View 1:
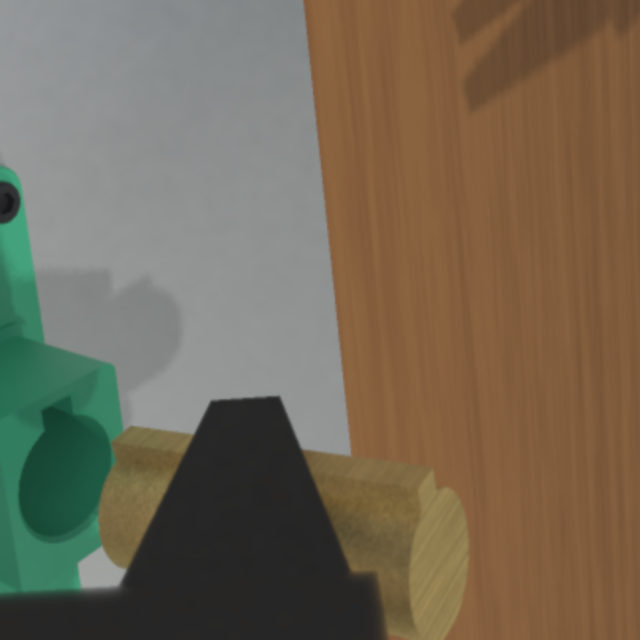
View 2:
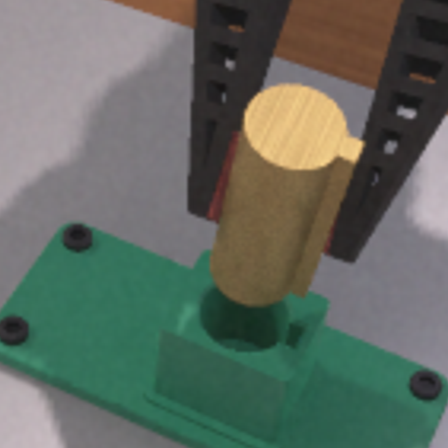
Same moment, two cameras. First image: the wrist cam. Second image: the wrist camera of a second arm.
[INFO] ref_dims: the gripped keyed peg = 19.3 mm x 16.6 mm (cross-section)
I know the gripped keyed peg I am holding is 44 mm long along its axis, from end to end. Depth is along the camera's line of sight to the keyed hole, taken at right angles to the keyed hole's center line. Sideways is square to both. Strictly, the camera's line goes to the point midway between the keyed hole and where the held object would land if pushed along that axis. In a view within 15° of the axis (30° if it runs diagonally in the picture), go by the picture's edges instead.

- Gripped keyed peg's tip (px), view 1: (139, 505)
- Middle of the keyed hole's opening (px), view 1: (70, 476)
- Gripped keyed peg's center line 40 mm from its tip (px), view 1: (408, 557)
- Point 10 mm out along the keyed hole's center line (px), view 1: (117, 496)
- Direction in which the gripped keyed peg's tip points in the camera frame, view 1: [-0.82, 0.04, 0.57]
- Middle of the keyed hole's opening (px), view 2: (245, 313)
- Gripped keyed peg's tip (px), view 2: (253, 266)
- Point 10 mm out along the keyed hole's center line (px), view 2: (251, 280)
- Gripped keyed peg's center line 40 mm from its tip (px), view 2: (291, 140)
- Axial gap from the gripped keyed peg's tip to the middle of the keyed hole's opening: 14.2 mm
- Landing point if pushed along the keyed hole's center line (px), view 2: (245, 313)
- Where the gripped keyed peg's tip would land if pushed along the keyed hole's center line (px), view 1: (70, 476)

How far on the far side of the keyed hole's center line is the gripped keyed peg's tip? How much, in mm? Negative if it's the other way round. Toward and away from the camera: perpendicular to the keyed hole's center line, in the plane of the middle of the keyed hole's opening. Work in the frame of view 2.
0.0

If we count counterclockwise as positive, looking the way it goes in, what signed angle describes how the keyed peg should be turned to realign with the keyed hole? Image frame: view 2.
-3°

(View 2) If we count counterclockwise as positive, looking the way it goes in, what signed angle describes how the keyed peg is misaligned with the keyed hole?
3°

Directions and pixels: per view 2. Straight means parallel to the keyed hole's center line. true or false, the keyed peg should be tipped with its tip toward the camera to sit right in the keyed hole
true

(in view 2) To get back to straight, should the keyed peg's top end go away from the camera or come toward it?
Away

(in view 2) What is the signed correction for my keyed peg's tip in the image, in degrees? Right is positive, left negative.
3°

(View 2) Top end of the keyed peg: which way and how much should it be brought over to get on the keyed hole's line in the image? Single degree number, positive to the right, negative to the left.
-3°
